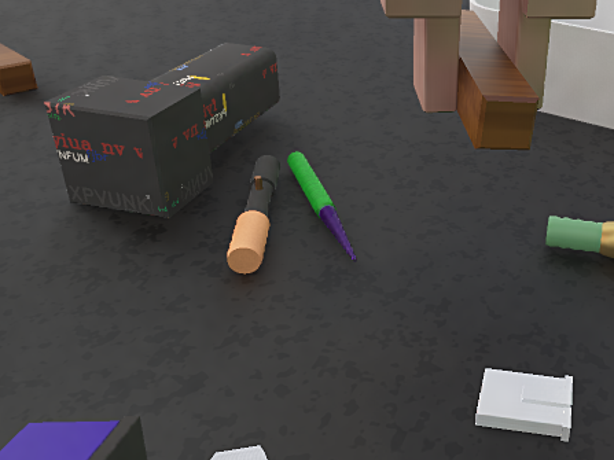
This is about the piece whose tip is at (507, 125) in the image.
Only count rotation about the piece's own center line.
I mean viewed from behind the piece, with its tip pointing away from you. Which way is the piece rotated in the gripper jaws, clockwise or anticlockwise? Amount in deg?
anticlockwise, 4°
